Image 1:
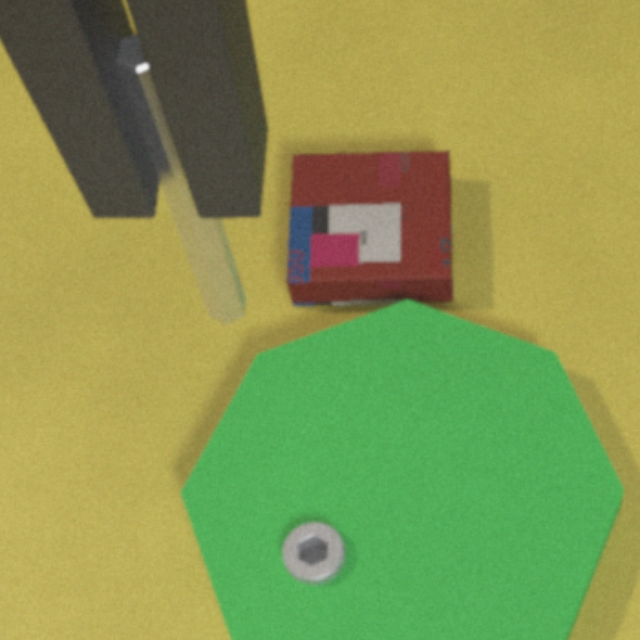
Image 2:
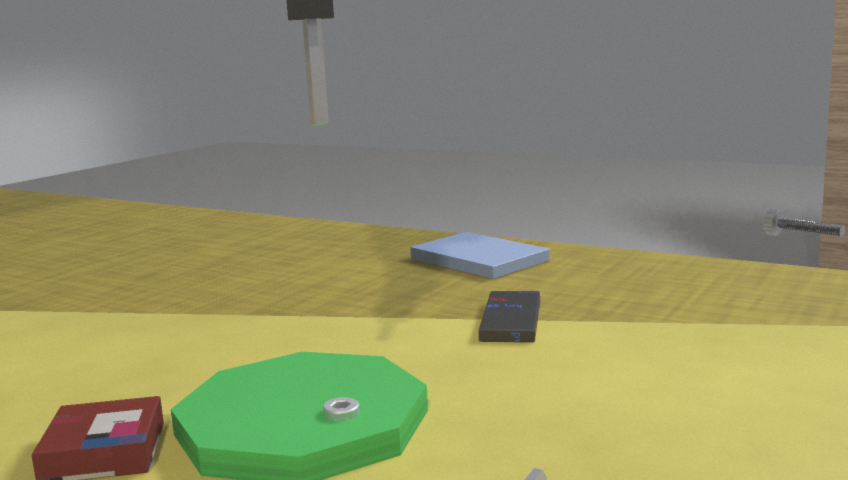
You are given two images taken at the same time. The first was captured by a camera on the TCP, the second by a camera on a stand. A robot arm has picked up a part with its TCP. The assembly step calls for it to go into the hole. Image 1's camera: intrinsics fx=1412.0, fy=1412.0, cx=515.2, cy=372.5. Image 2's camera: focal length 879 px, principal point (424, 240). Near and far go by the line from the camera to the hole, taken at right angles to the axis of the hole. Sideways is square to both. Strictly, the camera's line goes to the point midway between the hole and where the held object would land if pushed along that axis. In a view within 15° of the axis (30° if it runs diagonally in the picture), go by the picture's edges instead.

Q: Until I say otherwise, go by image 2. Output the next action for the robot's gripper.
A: It's lined up and straight, so guide it straight in.
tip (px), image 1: (228, 308)
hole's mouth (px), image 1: (312, 549)
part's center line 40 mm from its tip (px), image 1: (157, 101)
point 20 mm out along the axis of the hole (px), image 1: (298, 506)
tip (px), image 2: (319, 124)
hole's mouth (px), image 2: (340, 404)
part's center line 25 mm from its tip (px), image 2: (312, 31)
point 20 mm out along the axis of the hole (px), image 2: (336, 341)
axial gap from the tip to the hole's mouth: 83.7 mm
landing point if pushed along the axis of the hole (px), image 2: (340, 404)
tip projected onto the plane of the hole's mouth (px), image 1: (311, 549)

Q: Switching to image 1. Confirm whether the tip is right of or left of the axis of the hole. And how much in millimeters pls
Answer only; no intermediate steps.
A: left, 0.2 mm

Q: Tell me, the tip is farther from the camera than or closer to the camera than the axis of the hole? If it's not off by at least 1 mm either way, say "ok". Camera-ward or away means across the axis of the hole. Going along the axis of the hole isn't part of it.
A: ok
